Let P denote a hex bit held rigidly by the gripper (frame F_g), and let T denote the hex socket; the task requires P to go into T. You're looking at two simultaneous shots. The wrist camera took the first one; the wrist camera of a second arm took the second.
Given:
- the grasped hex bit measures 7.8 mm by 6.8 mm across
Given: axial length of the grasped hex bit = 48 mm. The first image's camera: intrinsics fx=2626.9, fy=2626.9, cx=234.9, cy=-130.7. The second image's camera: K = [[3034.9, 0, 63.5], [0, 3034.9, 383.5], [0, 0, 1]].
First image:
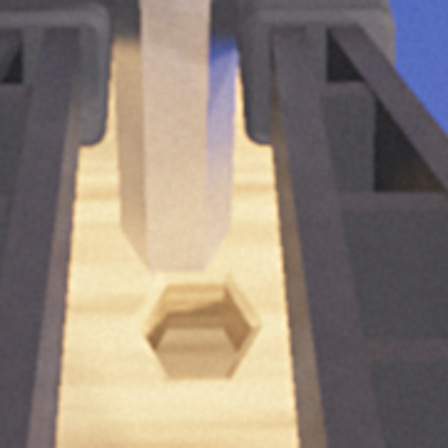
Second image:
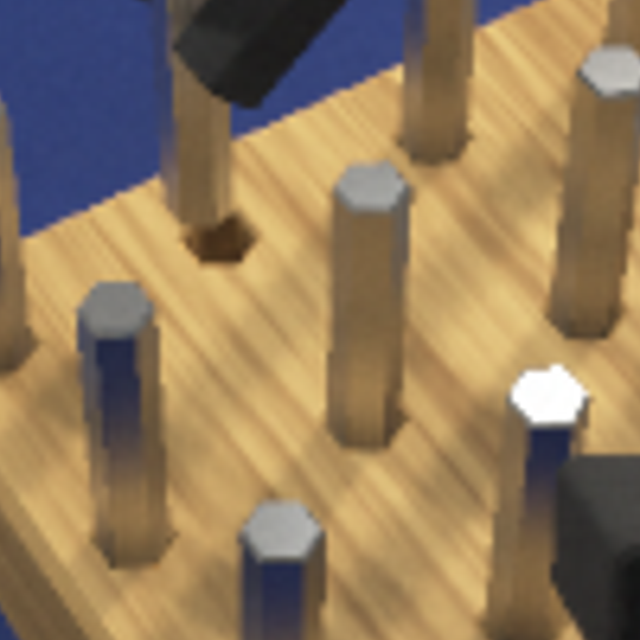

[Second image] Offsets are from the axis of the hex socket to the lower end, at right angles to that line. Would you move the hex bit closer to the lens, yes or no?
No
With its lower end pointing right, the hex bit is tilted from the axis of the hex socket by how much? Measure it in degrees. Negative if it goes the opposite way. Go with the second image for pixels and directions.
+1
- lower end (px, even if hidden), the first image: [176, 230]
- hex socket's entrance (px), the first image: [195, 325]
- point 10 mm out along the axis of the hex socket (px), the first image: [196, 268]
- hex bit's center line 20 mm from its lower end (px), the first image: [175, 94]
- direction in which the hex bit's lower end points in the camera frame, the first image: [-0.02, 0.55, 0.83]
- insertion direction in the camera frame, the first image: [-0.02, 0.54, 0.84]
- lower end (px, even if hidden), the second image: [198, 205]
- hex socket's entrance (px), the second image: [219, 237]
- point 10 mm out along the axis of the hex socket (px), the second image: [218, 179]
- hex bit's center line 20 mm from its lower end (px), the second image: [192, 81]
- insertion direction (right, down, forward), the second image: [0.06, 0.60, 0.80]
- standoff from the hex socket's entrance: 9 mm
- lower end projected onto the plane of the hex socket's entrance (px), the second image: [200, 257]
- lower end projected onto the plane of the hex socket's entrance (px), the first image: [176, 283]
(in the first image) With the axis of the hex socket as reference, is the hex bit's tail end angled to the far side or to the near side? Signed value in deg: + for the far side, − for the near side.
+1
